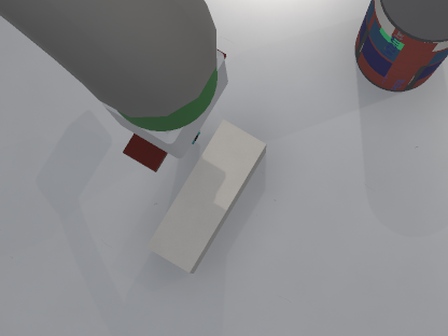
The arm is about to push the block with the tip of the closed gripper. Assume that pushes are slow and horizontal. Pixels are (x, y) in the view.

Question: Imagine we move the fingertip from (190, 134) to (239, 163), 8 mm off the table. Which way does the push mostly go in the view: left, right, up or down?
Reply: right

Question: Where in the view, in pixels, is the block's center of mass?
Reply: (208, 198)

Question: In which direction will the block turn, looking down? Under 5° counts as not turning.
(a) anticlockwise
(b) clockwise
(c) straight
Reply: b
